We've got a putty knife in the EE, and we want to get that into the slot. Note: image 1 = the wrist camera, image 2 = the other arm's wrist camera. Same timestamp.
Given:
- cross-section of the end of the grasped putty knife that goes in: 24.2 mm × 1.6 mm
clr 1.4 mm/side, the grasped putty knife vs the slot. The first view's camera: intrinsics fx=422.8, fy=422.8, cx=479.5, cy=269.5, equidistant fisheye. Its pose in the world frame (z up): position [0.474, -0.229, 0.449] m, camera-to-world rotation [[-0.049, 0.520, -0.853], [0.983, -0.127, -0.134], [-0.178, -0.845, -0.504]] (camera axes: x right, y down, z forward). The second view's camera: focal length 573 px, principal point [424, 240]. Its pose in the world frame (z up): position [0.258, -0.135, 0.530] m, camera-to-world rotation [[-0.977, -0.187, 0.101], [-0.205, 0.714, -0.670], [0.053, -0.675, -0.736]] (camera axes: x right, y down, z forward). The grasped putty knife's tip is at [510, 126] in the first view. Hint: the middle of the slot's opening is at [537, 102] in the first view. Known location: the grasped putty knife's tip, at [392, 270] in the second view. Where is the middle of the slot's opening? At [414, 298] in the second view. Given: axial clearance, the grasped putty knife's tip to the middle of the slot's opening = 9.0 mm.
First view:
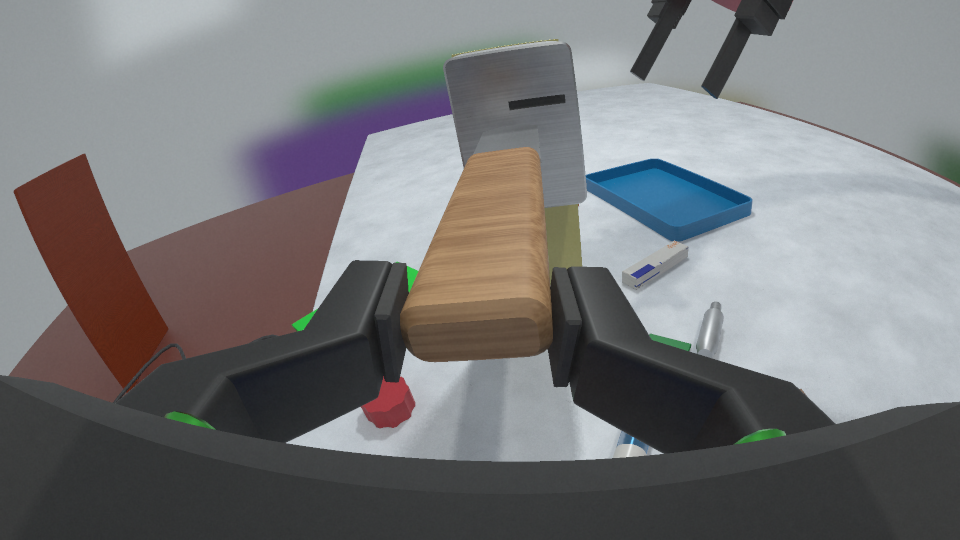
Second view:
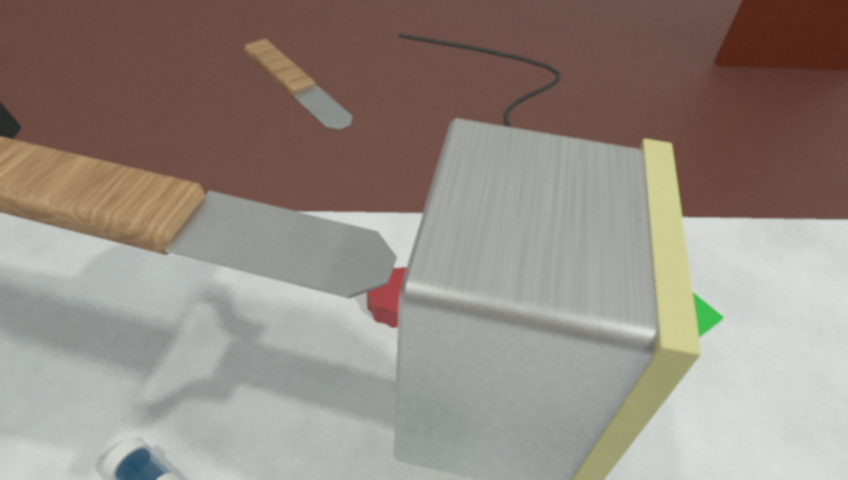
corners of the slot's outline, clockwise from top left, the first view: [508, 101], [564, 94], [565, 103], [509, 110]
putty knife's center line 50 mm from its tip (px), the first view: [505, 155]
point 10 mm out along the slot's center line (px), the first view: [538, 105]
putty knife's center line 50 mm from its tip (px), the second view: [223, 228]
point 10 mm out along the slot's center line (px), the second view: [374, 290]
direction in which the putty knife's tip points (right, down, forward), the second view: [0.96, 0.23, -0.13]
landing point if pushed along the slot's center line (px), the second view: [424, 276]
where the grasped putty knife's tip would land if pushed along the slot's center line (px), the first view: [510, 122]
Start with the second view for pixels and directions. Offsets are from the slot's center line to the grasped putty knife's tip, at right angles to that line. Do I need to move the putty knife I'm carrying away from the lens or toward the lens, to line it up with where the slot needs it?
I need to move it toward the lens.
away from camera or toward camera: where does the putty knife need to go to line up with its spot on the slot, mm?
toward camera, 15.0 mm
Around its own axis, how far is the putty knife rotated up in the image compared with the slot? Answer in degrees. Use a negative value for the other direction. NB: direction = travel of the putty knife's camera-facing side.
0
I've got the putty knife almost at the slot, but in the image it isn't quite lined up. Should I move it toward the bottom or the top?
bottom
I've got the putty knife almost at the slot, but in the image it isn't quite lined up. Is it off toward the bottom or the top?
top
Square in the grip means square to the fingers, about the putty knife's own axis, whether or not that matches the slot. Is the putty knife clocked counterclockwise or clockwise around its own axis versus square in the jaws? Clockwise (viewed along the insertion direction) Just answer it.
counterclockwise
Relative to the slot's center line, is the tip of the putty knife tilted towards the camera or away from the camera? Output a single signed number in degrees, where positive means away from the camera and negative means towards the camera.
-2
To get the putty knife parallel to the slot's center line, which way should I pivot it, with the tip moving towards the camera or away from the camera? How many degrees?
away, 2°
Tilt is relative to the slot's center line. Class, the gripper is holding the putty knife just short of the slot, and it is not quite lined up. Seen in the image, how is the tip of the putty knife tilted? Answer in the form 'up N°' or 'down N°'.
down 3°
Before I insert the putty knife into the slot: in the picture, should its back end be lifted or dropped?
Dropped
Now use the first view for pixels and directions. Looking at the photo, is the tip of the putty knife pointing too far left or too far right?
It's pointing too far right.
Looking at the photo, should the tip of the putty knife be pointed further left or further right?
It should be pointed further left.
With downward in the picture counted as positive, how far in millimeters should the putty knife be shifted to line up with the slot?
-10.5 mm
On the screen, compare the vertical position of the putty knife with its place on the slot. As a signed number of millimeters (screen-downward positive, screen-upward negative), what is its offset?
+10.5 mm
